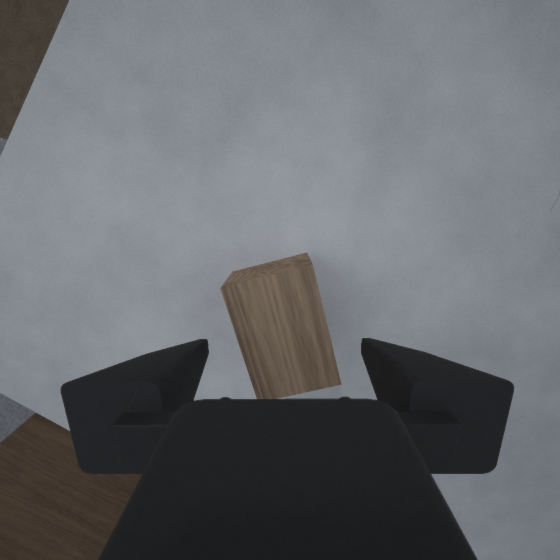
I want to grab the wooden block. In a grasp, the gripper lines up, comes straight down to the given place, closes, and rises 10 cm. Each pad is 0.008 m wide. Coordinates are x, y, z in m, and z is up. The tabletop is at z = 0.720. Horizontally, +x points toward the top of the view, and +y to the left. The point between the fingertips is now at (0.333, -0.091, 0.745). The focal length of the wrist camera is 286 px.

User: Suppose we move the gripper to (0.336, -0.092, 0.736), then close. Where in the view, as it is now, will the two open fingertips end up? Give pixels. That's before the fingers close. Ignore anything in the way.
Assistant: (213, 333) and (357, 332)

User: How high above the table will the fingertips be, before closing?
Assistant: 0.016 m

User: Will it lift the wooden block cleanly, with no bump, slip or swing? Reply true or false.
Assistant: true

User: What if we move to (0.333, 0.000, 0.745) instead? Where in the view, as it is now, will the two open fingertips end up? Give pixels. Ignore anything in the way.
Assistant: (28, 345) and (178, 345)
